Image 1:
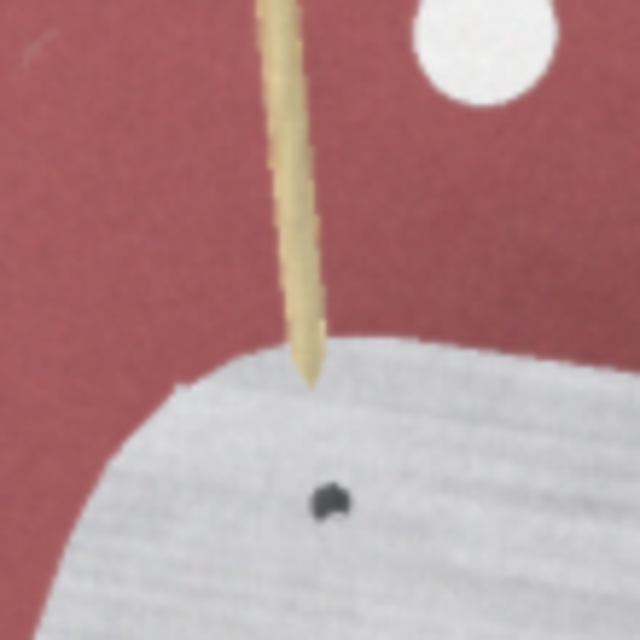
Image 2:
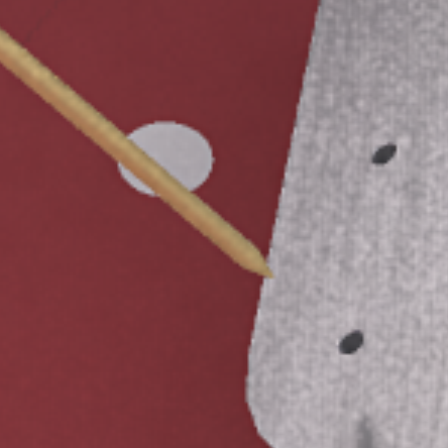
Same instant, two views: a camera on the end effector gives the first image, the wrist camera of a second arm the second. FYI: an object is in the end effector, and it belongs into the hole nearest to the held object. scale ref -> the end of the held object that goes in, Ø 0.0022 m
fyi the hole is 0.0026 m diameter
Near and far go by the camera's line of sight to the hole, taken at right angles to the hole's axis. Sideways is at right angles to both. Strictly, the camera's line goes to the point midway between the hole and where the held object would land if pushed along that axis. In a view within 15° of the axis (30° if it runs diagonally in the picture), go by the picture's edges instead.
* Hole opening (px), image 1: (330, 502)
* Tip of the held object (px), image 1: (311, 387)
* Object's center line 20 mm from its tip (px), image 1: (291, 163)
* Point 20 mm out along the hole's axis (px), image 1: (292, 346)
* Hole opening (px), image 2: (351, 342)
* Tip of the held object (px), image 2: (272, 277)
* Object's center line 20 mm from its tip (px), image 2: (127, 153)
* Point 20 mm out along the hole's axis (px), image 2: (243, 217)
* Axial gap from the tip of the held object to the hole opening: 12 mm
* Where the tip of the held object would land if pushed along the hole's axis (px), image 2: (335, 348)
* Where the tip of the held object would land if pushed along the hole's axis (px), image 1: (332, 476)

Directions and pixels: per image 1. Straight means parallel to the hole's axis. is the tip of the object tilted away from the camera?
no

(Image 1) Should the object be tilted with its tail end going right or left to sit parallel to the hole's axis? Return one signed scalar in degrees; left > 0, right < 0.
5.0

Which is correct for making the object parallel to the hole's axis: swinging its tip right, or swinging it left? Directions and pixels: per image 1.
Right

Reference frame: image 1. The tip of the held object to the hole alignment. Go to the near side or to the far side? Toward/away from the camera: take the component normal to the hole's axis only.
Near side

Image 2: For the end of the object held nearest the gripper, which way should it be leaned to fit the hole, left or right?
right

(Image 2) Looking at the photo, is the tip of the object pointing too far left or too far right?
It's pointing too far right.

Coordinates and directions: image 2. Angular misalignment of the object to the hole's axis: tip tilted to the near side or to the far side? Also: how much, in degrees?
6.6° to the near side

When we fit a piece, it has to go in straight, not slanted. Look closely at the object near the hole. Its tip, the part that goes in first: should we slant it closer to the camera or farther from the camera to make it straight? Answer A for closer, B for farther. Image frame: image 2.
B
